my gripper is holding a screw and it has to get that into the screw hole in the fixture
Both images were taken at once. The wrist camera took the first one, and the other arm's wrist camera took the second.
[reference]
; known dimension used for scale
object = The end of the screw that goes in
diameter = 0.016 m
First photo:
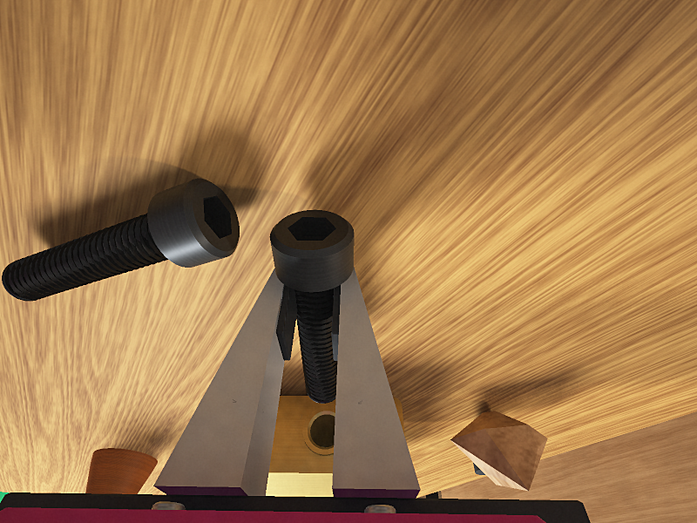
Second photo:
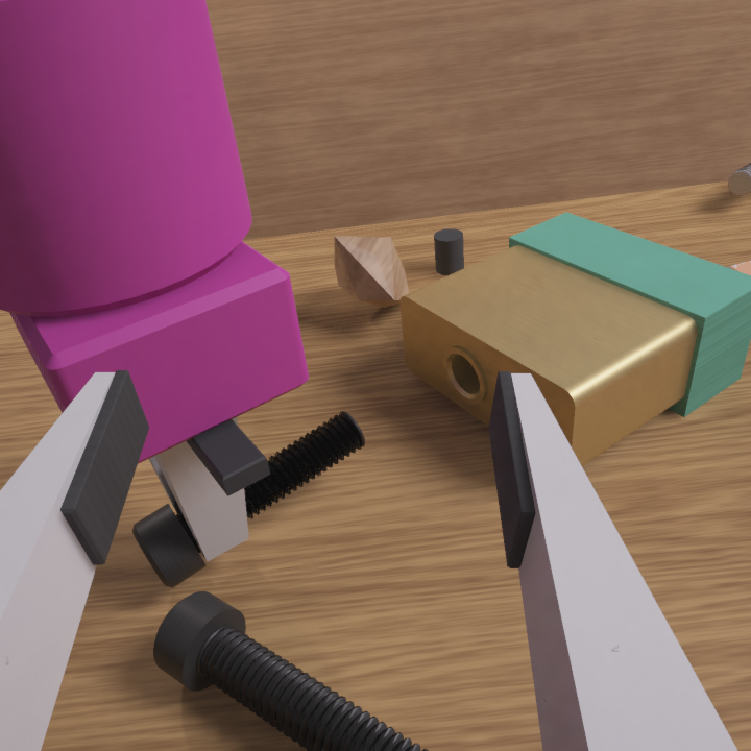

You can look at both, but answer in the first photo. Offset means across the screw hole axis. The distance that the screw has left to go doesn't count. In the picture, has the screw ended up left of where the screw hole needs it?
No
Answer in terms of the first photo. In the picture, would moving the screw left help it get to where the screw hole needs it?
Yes
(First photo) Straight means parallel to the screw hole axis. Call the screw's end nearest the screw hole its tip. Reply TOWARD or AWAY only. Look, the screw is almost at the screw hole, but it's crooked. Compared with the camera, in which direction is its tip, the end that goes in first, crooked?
TOWARD
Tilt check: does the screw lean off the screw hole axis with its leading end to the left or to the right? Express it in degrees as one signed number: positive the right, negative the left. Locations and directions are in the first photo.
-2
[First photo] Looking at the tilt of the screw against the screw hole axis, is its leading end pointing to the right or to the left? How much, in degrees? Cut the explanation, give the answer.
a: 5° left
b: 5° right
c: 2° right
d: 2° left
d
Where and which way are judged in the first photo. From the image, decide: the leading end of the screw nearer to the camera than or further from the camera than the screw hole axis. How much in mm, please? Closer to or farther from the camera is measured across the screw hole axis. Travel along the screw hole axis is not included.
1.5 mm nearer
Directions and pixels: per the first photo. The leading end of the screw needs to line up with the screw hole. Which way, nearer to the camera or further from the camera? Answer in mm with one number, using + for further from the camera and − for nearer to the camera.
1.5
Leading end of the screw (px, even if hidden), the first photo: [324, 387]
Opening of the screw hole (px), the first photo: [325, 429]
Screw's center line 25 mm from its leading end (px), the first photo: [321, 352]
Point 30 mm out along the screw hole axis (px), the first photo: [322, 406]
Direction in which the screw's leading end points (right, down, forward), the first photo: [0.00, 0.78, 0.62]
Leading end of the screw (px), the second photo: [353, 428]
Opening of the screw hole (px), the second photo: [462, 376]
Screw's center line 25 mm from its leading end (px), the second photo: [297, 464]
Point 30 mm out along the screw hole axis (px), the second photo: [403, 408]
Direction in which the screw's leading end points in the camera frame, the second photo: [0.80, -0.49, 0.34]
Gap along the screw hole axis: 51.7 mm
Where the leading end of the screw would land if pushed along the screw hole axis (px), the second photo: [459, 372]
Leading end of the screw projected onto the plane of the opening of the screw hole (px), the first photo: [329, 431]
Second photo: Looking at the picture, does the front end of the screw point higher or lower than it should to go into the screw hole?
higher
